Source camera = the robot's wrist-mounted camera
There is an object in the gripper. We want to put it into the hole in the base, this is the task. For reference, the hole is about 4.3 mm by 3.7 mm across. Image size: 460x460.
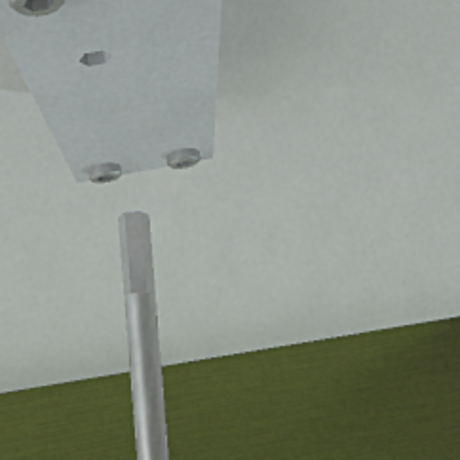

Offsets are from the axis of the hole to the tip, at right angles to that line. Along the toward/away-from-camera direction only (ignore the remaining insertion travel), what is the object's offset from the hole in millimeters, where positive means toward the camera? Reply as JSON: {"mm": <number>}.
{"mm": -1}
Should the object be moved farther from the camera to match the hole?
No
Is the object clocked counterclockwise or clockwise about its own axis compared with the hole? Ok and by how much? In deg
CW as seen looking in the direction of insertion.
Hard to tell from this view: probably between 20° clockwise and 8° counterclockwise. I'd look again from closer, or from another side.
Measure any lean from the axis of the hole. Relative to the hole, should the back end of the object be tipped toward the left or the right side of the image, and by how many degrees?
Toward the right side, 6 degrees
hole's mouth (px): (95, 58)
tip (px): (133, 214)
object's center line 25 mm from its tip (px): (149, 415)
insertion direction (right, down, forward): [-0.18, -0.98, 0.01]
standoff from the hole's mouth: 19 mm
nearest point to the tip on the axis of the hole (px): (124, 213)
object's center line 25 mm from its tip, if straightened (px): (170, 412)
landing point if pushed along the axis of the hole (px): (105, 61)
